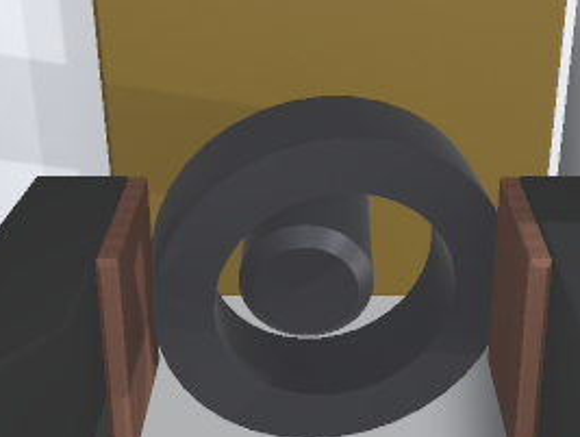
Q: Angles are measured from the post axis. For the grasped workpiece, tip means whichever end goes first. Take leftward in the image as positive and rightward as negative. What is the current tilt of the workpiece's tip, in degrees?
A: 10°
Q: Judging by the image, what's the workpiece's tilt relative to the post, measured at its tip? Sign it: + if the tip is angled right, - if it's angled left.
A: -10°
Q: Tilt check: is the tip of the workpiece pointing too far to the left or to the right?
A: left
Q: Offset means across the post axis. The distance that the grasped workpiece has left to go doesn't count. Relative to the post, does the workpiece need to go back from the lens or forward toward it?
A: Back from the lens, 13.7 mm.
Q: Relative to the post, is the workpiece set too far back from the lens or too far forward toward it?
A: Too far forward toward the lens, 13.7 mm.
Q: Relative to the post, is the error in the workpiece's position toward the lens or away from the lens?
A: Toward the lens
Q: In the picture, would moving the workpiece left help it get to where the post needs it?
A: Yes
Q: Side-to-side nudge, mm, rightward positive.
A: -1.8 mm
